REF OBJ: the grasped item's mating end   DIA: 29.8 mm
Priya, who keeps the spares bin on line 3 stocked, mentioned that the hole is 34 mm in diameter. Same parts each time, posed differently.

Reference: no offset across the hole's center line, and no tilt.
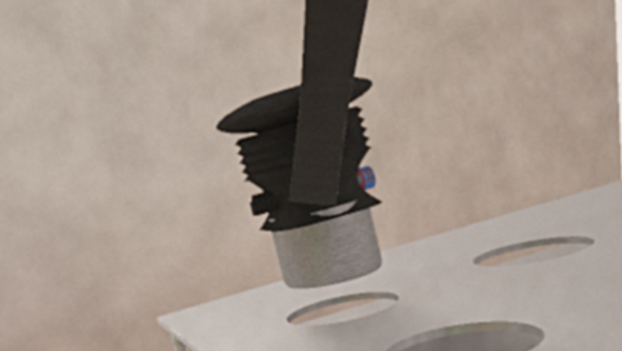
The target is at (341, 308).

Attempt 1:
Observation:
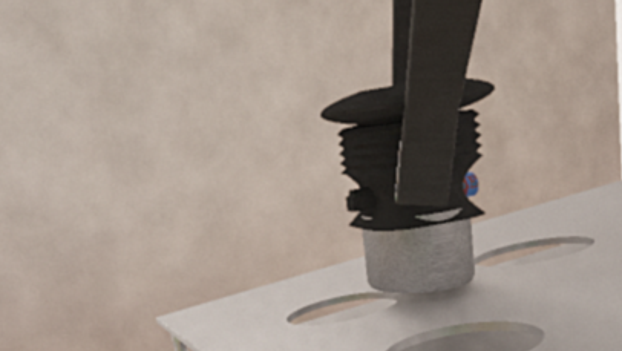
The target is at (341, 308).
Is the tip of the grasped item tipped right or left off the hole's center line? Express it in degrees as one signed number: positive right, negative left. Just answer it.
-7.0
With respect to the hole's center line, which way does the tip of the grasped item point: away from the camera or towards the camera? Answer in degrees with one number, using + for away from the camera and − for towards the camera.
1.1
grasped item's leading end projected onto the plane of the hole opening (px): (422, 291)

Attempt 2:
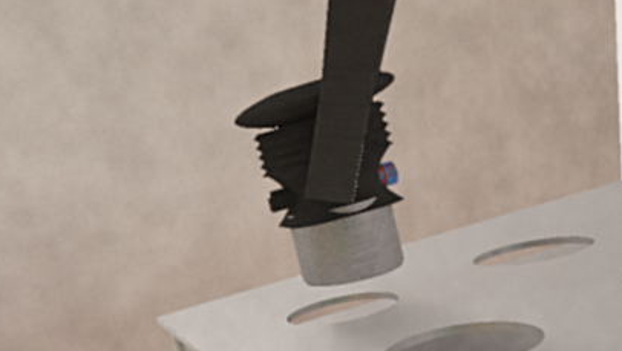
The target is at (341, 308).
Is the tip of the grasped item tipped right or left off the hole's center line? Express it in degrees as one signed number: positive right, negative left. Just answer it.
0.0
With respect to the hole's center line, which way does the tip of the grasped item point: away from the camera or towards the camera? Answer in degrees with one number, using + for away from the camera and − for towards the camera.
0.0
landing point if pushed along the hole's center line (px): (361, 305)

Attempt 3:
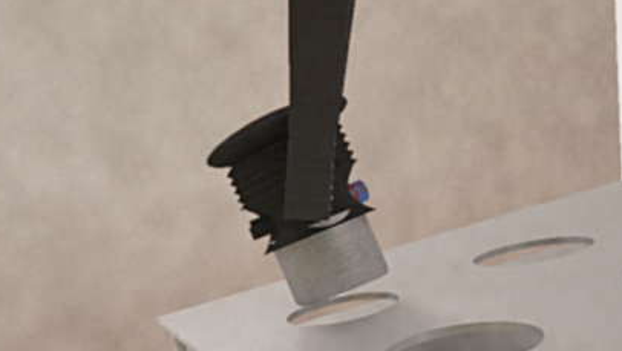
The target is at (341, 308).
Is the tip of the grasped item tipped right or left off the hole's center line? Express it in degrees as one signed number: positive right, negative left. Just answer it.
9.3
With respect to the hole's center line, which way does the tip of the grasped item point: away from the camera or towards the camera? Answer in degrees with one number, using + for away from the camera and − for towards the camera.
-7.9
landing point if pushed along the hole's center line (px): (346, 305)

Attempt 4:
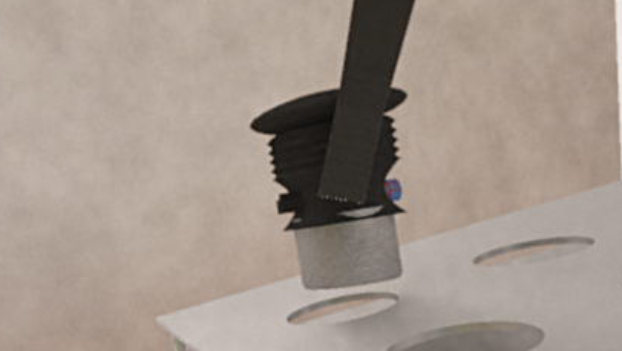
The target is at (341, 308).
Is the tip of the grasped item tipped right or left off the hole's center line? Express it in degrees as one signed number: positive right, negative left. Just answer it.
-4.7
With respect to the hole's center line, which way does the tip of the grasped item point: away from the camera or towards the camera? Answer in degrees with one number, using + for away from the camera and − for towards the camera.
-6.5
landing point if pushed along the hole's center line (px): (357, 302)

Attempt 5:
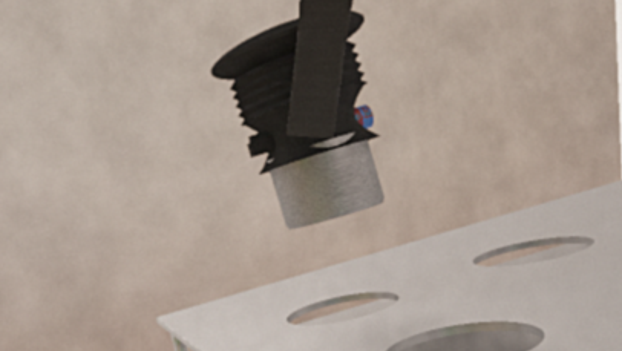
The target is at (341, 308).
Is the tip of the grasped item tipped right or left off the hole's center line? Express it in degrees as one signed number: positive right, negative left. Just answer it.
2.8
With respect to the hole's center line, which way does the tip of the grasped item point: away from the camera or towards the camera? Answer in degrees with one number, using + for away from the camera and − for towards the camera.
-4.3
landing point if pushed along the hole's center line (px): (356, 304)

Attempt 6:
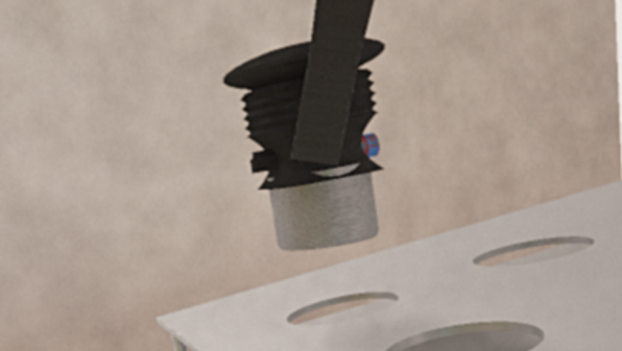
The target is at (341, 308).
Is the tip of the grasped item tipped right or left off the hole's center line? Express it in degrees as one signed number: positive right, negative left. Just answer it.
-4.9
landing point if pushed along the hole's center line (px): (344, 309)

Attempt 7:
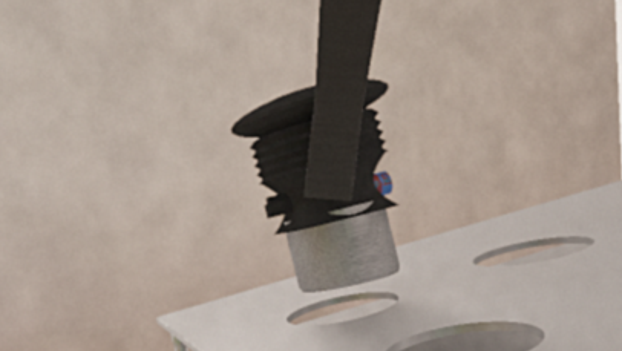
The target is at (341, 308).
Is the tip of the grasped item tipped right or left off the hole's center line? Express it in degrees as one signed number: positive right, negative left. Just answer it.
0.2
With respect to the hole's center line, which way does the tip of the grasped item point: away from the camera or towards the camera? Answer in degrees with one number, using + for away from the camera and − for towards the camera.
-5.7
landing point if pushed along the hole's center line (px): (356, 308)
